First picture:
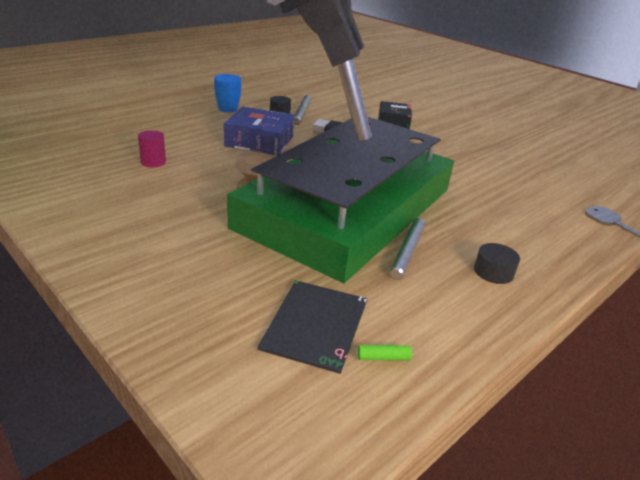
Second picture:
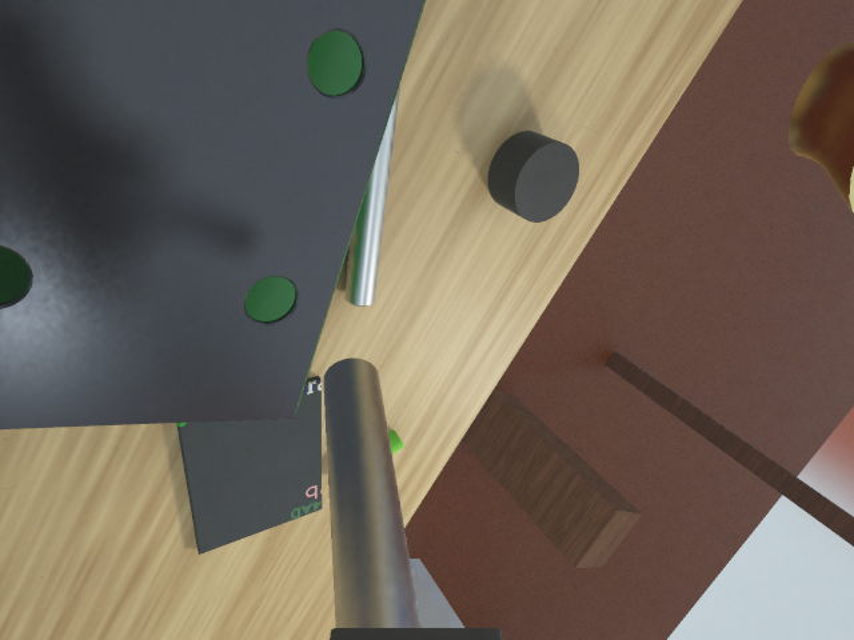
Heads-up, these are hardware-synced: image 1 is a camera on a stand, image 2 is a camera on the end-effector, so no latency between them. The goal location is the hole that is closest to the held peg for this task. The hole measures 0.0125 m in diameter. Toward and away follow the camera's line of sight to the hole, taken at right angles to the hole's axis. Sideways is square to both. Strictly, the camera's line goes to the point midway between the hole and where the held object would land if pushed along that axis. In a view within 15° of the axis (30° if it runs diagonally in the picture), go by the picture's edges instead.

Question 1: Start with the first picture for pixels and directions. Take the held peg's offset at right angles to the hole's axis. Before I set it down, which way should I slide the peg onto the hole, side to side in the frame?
Left
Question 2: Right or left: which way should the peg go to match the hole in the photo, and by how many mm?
Left, 4.2 mm
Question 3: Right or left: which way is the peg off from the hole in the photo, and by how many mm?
Right, 4.2 mm
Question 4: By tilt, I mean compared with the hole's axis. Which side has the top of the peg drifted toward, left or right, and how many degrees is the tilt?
Left, 21°
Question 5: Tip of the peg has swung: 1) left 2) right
2
